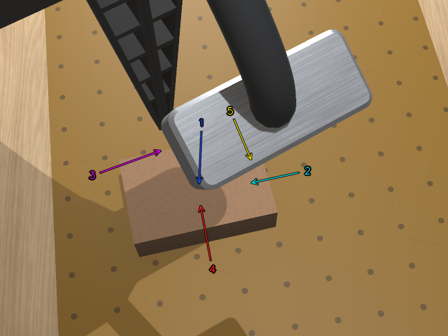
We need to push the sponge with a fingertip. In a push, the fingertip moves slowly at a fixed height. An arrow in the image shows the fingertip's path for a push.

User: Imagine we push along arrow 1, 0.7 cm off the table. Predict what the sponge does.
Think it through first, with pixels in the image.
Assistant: The push goes from (201, 131) to (199, 182).
In the image, it goes mostly down.
The center of mass is at (197, 193). Projected to the push's height, it's at (198, 197).
The push's line passes through the center of mass.
Pushing down, through the center of mass, slides it with almost no turn.
Answer: It slides along with almost no turn.
